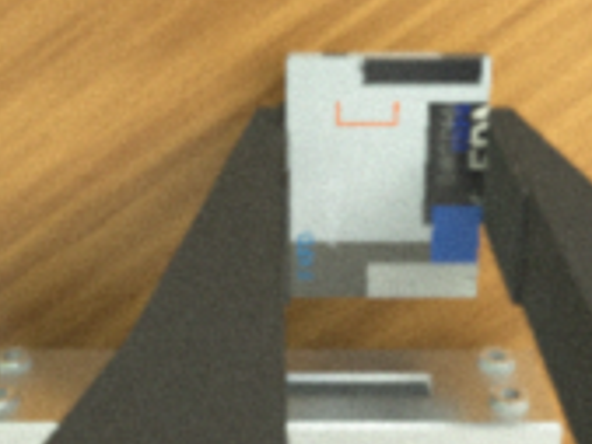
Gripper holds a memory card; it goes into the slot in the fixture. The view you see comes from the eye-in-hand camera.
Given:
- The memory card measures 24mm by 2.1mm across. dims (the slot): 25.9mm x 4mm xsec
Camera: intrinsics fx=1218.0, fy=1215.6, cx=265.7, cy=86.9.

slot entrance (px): (324, 385)
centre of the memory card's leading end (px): (380, 293)
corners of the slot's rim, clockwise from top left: (220, 376), (427, 376), (431, 395), (219, 395)
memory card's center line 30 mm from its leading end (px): (388, 71)
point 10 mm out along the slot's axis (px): (325, 314)
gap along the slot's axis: 9 mm
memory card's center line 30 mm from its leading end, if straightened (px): (388, 71)
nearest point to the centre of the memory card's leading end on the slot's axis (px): (325, 325)
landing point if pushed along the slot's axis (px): (378, 351)
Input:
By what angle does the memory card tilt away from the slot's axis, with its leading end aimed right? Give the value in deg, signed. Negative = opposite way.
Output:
0
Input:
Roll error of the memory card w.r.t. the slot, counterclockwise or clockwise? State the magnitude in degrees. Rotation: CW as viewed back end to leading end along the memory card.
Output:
0°
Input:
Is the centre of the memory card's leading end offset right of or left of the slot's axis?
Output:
right
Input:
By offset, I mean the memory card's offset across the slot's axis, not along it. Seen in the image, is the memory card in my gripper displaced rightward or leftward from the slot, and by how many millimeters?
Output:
Rightward, 7 mm
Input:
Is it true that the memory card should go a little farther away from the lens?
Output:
No
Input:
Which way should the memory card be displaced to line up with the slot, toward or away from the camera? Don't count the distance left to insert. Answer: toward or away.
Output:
toward
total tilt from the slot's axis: 0°
